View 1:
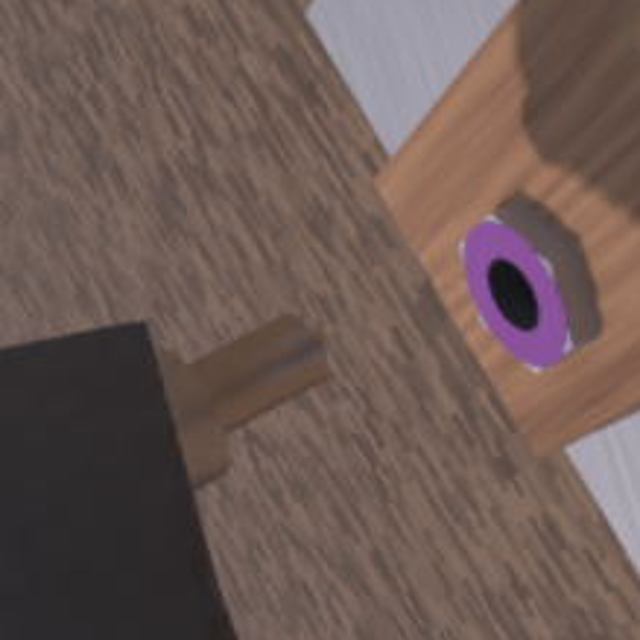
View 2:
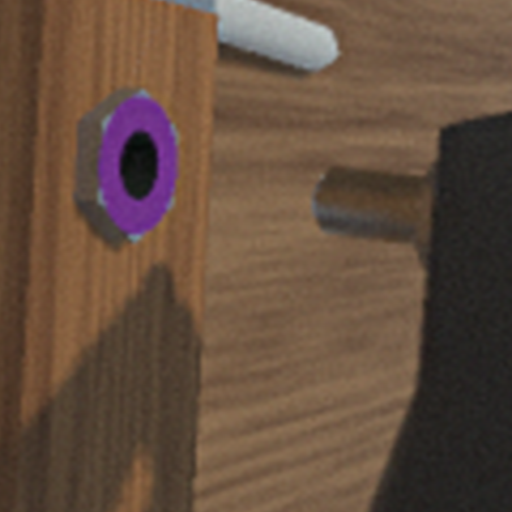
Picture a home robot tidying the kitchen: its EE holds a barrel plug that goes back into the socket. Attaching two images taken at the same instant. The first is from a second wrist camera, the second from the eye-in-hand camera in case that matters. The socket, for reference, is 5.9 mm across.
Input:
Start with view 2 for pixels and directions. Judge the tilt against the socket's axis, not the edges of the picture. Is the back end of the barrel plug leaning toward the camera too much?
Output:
Yes
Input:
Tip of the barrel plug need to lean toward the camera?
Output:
Yes
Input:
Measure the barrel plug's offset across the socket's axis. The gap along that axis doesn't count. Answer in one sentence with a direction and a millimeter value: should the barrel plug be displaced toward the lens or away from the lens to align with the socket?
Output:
It should be displaced 2.4 mm toward the lens.
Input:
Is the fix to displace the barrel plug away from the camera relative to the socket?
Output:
No
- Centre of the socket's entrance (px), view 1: [513, 294]
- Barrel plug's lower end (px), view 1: [312, 343]
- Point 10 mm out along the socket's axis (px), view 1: [394, 348]
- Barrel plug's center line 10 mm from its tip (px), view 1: [195, 405]
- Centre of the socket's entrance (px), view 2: [139, 165]
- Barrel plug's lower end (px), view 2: [324, 198]
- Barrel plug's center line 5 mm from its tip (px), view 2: [379, 205]
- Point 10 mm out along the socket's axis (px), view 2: [244, 168]
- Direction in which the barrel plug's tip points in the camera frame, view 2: [-0.86, -0.09, 0.51]
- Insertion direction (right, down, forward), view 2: [-0.90, -0.02, 0.44]
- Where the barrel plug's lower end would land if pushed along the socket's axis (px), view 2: [154, 191]
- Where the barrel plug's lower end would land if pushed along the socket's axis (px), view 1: [507, 255]
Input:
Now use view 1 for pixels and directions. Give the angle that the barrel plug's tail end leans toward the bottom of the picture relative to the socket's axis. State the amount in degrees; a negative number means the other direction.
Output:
4
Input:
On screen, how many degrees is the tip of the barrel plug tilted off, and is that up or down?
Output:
4°, up
